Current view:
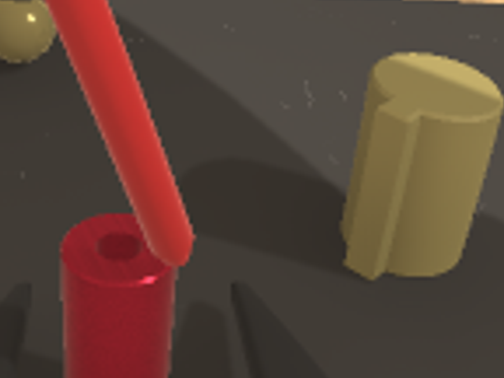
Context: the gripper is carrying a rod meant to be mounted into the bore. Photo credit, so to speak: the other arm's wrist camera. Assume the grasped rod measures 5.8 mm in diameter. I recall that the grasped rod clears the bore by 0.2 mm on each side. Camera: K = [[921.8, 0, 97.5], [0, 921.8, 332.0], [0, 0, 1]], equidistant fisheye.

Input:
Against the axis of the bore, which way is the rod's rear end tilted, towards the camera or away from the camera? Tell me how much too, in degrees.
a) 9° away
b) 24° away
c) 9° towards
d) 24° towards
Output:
c

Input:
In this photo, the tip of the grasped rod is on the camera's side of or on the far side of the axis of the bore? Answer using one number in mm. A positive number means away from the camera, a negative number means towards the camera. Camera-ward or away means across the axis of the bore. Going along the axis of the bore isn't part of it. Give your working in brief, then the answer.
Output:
Tip at (178, 258), bore at (119, 246)
Gap along the axis ≈ 2.8 mm
Pushed straight in, it lands at (177, 275)
Its miss has a component of 26.5 px towards the camera
Scale that way ≈ 4.73 px/mm
Offset = 26.5 / 4.73 = 5.6 mm
Answer: -5.6

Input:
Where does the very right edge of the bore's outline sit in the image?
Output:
(142, 247)

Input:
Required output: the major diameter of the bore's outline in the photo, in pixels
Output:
47

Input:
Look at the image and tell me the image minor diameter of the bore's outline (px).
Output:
29

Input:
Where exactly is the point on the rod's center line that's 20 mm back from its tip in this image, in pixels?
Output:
(133, 144)

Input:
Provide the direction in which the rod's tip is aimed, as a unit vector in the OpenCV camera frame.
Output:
[0.31, 0.59, 0.74]
